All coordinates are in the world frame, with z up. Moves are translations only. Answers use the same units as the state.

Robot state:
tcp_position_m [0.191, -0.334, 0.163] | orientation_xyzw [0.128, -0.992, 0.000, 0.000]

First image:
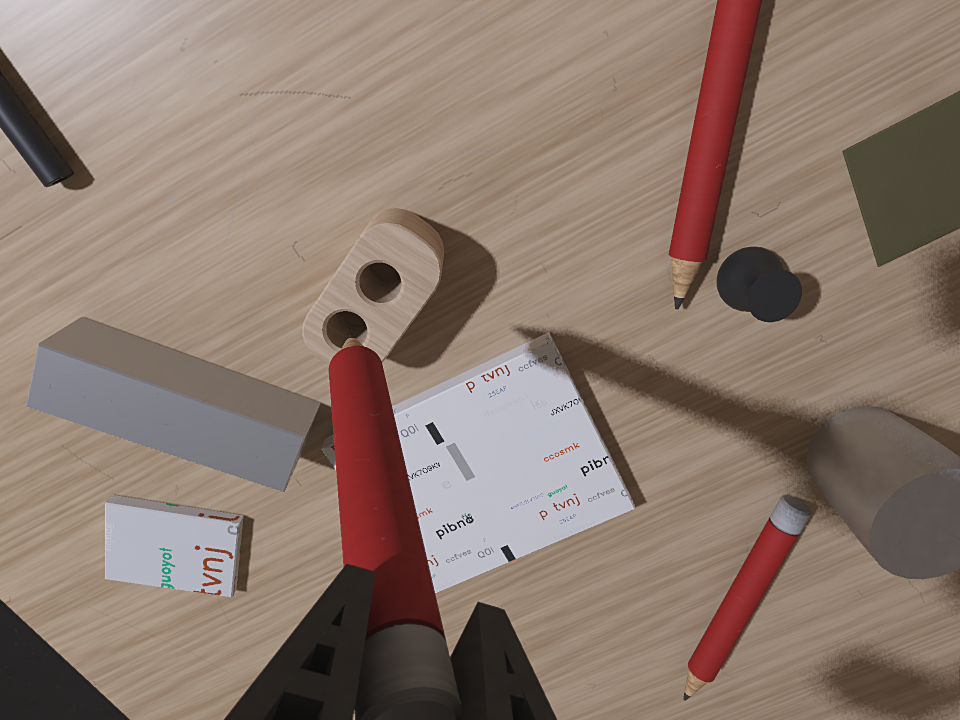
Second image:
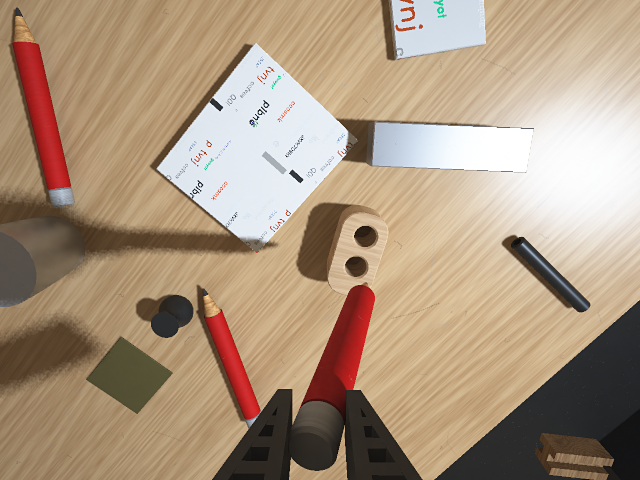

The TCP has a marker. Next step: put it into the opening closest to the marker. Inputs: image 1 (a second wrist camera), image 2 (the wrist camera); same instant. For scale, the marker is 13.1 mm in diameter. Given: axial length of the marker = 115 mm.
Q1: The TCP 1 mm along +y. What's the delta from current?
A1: [0.000, 0.001, 0.000]
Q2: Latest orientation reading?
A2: [0.128, -0.992, 0.000, 0.000]
